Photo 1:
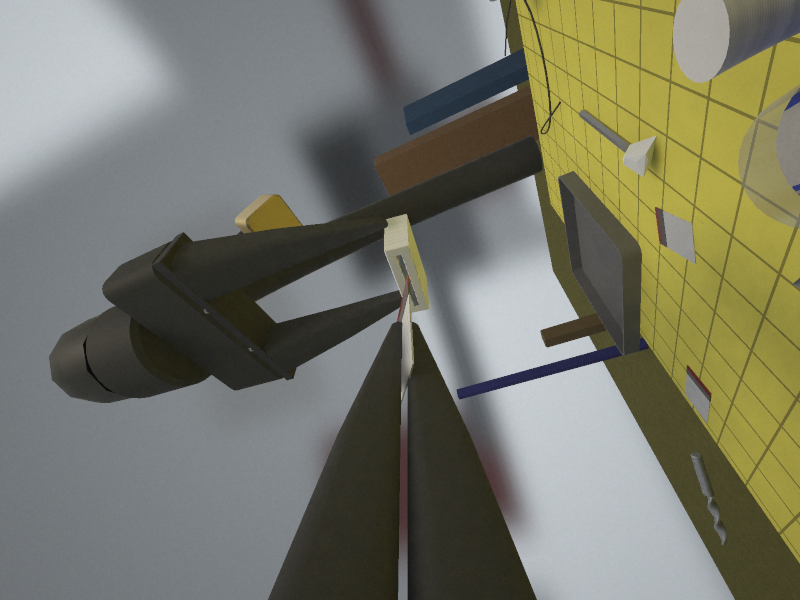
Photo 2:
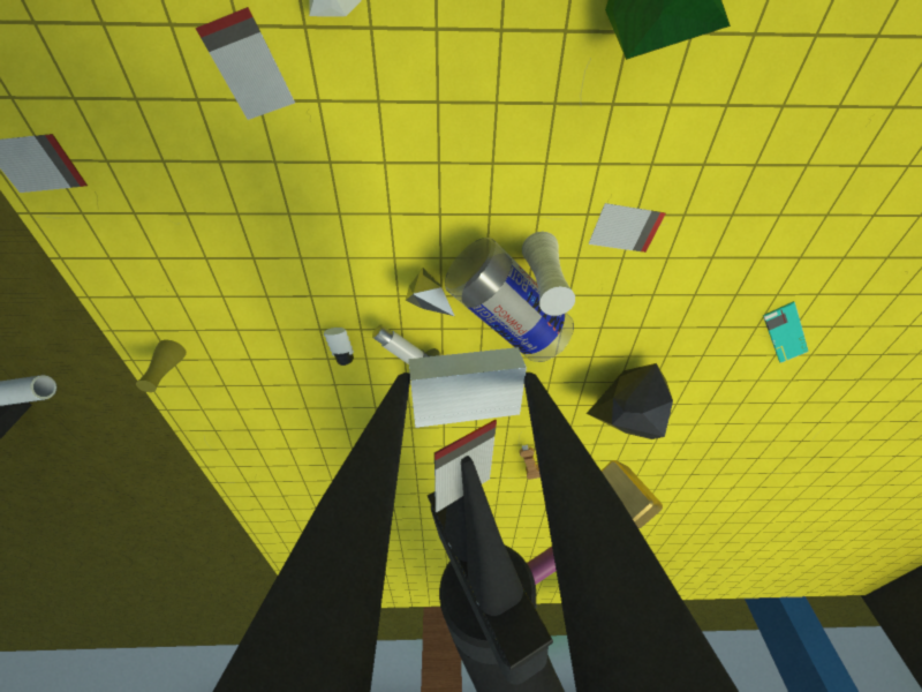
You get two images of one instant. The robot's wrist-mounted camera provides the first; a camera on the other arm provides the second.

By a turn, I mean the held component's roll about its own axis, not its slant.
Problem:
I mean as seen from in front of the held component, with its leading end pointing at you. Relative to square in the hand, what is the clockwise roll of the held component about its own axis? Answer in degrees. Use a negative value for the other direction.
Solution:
-8
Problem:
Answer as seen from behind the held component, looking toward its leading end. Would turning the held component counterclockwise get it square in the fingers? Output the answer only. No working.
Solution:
yes
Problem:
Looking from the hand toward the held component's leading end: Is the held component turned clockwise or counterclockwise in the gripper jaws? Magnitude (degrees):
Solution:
8° clockwise
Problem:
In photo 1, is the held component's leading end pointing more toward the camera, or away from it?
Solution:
away
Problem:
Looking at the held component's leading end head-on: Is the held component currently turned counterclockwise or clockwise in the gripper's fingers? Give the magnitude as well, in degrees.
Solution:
8° counterclockwise
